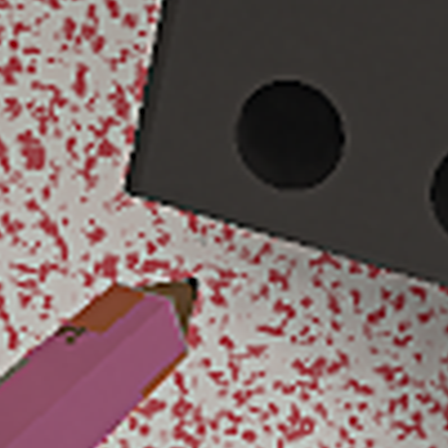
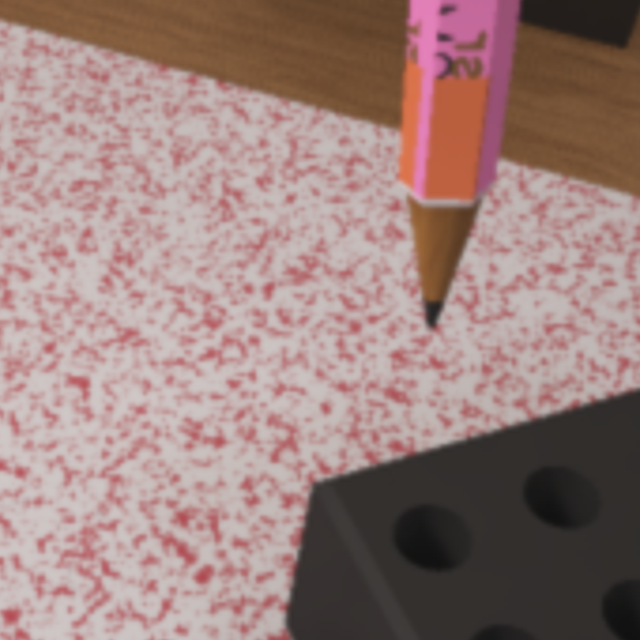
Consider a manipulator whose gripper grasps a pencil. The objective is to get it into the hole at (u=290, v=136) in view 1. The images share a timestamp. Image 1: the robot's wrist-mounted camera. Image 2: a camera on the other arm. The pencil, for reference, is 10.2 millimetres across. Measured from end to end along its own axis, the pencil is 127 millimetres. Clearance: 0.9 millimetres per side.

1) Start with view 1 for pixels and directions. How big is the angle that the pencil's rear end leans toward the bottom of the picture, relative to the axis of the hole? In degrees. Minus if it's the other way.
-1
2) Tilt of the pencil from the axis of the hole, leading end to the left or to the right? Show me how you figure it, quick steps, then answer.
Leading end at [194, 283]
30 mm back along its center line: [90, 377]
If it were straight, that would be at [160, 385]
The difference has a component of 69.8 px to the left
At about 11.9 px/mm, that's 69.8 / 11.9 = 5.9 mm
Its rear end leans asin(5.9 / 30) = 11° that way, so its leading end points to the right
Answer: Right
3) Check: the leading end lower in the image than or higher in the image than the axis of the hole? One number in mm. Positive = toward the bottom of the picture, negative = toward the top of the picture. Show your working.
Leading end at [194, 283], hole at [290, 136]
Gap along the axis ≈ 38.8 mm
Pushed straight in, it lands at [227, 183]
Its miss has a component of 45.9 px toward the bottom of the picture
Scale that way ≈ 9.2 px/mm
Offset = 45.9 / 9.2 = 5.0 mm
Answer: +5.0
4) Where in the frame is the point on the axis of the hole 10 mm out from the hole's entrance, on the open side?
[284, 158]
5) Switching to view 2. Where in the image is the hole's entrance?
[433, 537]
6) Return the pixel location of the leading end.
[431, 327]
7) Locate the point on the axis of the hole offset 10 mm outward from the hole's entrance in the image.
[448, 495]
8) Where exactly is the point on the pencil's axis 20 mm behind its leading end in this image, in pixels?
[447, 166]
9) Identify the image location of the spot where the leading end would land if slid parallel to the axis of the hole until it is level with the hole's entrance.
[374, 521]
